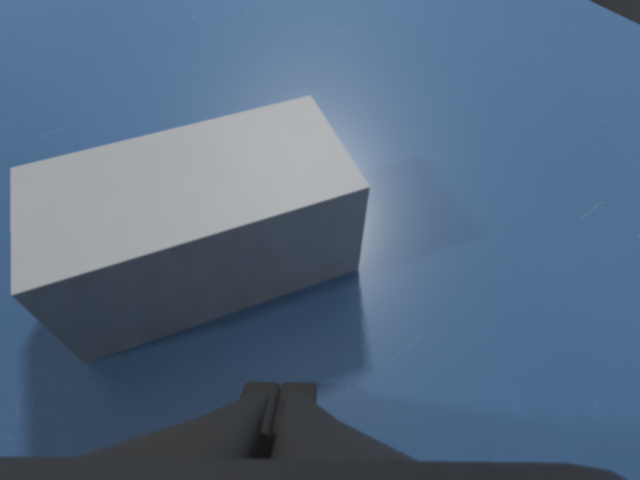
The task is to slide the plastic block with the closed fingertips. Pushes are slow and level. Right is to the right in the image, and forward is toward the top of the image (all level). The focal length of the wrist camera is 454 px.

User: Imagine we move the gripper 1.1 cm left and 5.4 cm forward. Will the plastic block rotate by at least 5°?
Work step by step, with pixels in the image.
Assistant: The push goes from (280, 400) to (256, 241).
In the image, it goes mostly up.
The center of mass is at (202, 223). Projected to the push's height, it's at (210, 249).
The push's line passes right of the center of mass.
Pushing up, right of the center of mass, turns it counterclockwise.
Answer: Yes.

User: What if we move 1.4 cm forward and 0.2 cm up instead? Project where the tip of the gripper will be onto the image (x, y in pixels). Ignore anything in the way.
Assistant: (282, 349)
